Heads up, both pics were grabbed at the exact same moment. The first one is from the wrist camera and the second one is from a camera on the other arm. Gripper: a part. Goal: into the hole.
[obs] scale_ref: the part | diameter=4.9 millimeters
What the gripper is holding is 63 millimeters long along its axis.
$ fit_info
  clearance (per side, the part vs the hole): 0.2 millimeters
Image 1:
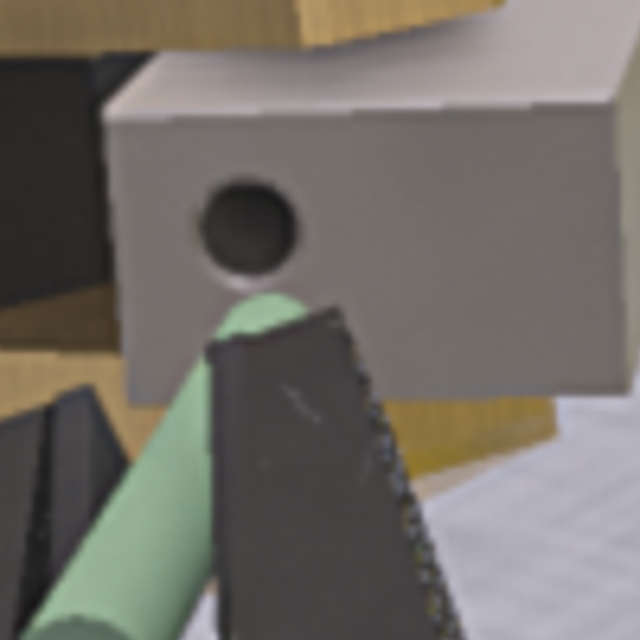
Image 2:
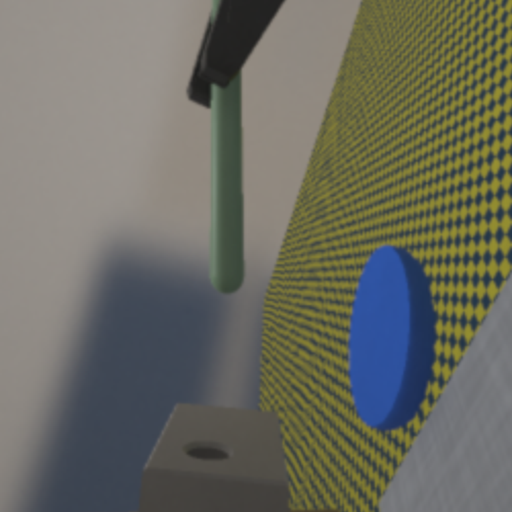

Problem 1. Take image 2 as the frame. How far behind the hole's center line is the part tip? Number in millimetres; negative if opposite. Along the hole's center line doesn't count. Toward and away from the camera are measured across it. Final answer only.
4
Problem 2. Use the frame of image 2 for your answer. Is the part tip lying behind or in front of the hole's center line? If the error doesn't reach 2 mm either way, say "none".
behind
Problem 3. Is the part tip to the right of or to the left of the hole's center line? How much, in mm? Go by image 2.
right, 1 mm
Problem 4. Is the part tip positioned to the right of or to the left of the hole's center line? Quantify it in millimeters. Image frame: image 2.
right, 1 mm
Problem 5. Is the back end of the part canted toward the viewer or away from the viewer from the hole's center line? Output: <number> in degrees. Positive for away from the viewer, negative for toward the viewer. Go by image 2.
3.6
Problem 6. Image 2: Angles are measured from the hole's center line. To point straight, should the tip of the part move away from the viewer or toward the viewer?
away
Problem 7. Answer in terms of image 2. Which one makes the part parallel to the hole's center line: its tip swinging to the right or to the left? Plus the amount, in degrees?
left, 4.0 degrees
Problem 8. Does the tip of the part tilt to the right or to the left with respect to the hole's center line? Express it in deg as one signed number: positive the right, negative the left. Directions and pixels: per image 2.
4.0
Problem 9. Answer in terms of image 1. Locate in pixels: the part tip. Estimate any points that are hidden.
[275, 335]
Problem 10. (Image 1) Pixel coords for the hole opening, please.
[247, 232]
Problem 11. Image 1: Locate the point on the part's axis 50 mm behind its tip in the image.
[132, 590]
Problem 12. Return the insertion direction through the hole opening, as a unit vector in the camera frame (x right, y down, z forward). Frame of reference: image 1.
[0.16, -0.27, 0.95]
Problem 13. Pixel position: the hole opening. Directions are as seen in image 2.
[208, 450]
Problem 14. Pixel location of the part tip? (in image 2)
[227, 293]
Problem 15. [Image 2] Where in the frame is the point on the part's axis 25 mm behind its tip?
[226, 124]
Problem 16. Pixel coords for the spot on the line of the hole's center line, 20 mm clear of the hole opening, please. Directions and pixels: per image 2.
[219, 277]
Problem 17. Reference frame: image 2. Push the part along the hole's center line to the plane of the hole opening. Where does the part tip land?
[218, 439]
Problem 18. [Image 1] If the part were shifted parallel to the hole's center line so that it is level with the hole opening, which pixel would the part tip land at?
[329, 248]
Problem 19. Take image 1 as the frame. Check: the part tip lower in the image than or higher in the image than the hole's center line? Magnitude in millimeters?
lower, 1 mm
